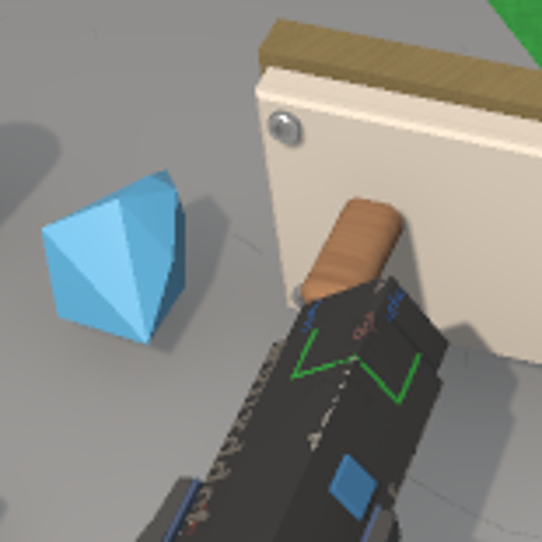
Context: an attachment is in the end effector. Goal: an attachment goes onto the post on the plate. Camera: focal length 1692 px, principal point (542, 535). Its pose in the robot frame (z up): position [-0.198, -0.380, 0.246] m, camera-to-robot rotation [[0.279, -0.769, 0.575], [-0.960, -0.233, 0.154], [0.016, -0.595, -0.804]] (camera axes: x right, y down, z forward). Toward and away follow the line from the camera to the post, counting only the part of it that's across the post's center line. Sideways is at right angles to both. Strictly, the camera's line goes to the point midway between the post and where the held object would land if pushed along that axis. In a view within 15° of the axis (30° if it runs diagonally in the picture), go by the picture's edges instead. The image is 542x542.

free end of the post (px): (328, 307)
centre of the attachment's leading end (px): (375, 324)
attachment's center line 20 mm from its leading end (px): (336, 410)
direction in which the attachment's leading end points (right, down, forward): [0.26, -0.77, 0.58]
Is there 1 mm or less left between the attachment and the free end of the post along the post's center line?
yes
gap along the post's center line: 0.4 mm
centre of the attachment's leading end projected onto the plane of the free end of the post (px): (376, 322)
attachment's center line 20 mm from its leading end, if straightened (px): (334, 409)
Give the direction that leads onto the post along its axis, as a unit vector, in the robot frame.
[1.00, 0.00, 0.00]
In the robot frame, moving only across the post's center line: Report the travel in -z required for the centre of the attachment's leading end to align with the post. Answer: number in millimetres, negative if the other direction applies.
-1.0
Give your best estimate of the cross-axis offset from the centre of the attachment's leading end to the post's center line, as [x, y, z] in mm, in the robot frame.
[0.0, 8.6, 1.0]
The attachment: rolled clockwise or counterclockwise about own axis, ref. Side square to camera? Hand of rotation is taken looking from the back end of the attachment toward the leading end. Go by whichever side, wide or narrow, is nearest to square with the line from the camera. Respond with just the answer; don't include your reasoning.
clockwise
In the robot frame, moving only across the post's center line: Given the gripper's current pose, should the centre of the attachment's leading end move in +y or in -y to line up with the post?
+y
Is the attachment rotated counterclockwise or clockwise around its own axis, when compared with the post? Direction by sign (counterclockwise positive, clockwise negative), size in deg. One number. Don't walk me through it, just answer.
36
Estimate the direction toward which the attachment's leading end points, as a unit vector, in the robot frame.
[1.00, 0.02, 0.00]
